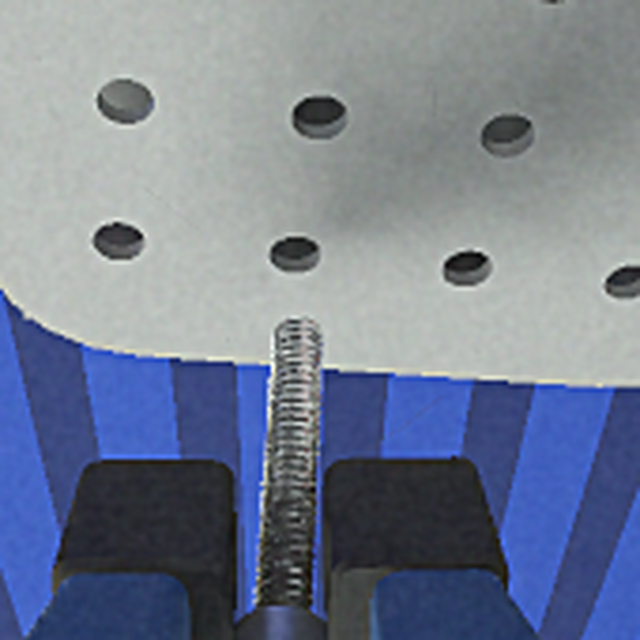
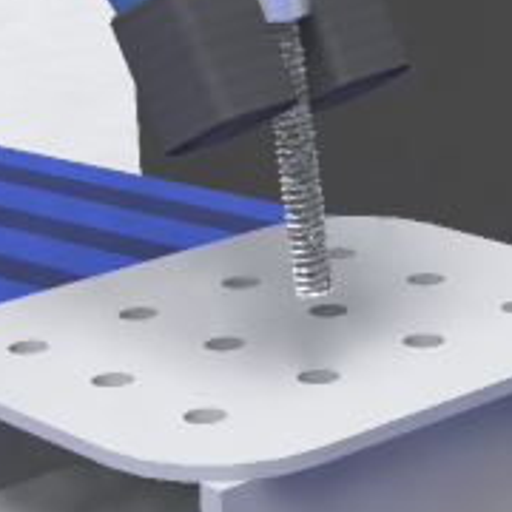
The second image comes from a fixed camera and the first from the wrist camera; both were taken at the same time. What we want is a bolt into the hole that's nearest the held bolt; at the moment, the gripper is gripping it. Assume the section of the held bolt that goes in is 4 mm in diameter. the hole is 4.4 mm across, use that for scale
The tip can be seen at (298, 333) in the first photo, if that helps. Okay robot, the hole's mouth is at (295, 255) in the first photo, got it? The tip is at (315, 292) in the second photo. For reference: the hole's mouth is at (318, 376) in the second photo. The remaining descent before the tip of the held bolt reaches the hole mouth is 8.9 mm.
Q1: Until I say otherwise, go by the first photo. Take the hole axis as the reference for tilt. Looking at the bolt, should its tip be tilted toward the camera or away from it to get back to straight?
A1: toward
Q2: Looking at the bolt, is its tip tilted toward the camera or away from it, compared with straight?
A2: away
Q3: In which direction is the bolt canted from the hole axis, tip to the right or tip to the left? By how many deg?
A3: 3° right
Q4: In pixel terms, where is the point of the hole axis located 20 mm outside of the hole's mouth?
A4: (300, 447)
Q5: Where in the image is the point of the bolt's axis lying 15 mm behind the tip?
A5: (290, 480)
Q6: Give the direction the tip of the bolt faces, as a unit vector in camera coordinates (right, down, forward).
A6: [0.06, -0.67, 0.74]
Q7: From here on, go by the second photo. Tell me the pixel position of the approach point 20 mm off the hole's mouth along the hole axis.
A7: (311, 184)
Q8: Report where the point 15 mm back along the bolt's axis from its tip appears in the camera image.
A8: (295, 146)
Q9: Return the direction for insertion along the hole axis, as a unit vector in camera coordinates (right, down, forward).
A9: [0.04, 0.93, 0.36]
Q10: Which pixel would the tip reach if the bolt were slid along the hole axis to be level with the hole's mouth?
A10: (318, 376)
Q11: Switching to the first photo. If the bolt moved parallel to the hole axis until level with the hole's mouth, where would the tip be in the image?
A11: (296, 254)
